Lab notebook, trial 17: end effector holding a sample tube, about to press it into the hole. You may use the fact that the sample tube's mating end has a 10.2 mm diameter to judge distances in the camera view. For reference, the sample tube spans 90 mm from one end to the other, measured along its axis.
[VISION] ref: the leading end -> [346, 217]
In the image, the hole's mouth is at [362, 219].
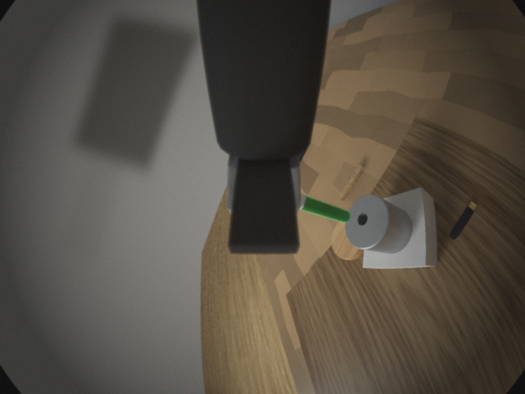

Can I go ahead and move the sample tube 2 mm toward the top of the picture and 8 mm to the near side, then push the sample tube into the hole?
No. That move goes the wrong way. Move the sample tube 2 mm toward the top of the picture and 8 mm to the far side. Then push it straight in.
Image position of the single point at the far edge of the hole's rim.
[358, 217]
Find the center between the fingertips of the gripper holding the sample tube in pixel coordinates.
[263, 197]
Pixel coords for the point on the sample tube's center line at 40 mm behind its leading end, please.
[306, 203]
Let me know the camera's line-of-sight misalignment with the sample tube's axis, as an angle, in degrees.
44°
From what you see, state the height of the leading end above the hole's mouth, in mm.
29 mm
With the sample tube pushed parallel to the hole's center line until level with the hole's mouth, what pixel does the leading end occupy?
[367, 224]
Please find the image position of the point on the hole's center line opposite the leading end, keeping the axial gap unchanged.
[341, 211]
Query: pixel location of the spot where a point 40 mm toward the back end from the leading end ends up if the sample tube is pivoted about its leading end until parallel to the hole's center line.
[306, 203]
